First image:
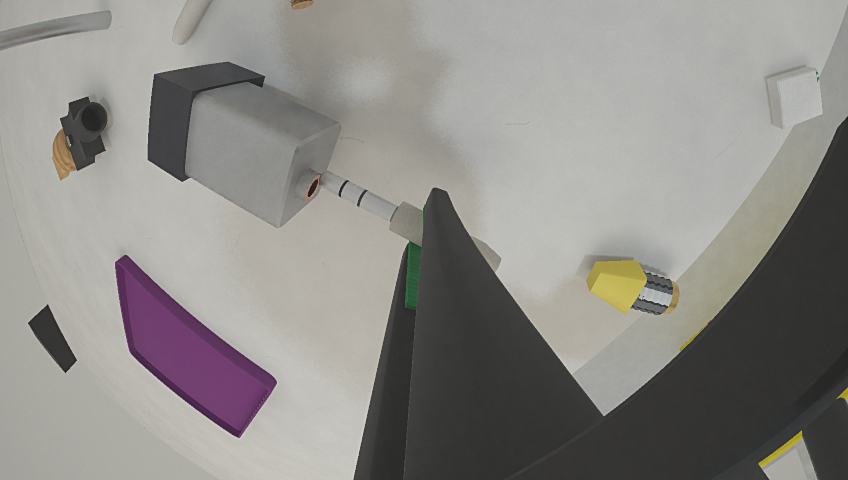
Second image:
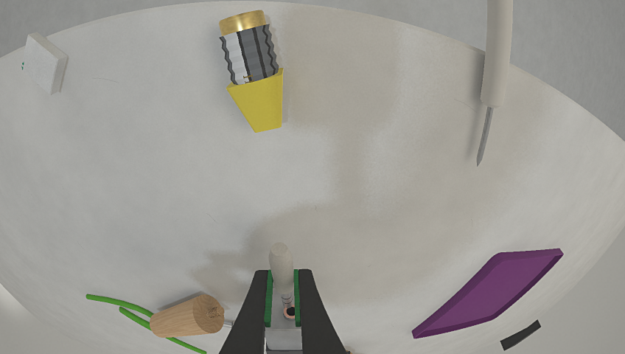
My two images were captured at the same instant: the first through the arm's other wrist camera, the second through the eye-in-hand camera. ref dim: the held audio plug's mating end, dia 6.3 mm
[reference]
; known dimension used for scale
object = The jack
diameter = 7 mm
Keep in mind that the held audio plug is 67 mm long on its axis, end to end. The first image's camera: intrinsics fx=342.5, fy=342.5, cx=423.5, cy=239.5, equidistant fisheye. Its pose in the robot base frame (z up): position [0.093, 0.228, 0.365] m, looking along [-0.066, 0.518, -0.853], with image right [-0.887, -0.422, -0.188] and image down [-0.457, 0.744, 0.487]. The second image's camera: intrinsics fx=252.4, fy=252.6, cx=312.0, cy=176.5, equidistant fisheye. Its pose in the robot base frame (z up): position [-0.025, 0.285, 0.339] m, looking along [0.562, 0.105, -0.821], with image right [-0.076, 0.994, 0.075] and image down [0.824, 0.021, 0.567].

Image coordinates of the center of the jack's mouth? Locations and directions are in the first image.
(312, 188)
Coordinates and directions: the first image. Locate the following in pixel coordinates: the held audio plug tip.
(322, 177)
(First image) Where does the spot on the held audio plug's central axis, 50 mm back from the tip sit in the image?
(450, 243)
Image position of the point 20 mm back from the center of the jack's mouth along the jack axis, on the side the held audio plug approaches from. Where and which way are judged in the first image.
(363, 214)
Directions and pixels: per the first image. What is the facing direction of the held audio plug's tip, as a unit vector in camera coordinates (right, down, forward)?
[-0.89, -0.46, 0.05]
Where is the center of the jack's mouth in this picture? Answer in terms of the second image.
(291, 311)
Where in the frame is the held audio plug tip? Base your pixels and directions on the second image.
(287, 304)
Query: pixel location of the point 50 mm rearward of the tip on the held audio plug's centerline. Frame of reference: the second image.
(282, 268)
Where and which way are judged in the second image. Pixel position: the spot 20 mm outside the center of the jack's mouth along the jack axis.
(292, 297)
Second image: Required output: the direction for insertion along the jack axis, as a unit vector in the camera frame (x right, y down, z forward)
[-0.08, 0.82, 0.56]
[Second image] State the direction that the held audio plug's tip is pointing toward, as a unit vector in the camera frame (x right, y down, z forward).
[-0.02, 0.76, 0.65]
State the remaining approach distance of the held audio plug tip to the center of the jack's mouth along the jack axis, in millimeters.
0.4 mm
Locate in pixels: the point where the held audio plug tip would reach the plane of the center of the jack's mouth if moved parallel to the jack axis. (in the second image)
(287, 304)
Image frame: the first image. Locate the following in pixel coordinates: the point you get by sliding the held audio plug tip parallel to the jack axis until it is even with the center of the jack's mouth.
(321, 177)
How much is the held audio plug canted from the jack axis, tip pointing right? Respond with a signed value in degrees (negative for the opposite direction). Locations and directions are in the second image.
3
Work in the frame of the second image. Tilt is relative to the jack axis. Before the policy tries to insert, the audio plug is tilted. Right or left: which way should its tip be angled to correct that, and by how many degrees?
Left, 3 degrees
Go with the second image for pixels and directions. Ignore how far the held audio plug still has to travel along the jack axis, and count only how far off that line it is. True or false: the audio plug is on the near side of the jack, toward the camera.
False
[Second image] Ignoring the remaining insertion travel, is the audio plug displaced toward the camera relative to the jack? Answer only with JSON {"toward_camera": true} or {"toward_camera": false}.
{"toward_camera": false}
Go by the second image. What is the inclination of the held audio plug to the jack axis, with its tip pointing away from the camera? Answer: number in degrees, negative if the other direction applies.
6
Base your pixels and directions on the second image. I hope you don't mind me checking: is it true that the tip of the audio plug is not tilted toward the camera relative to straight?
Yes
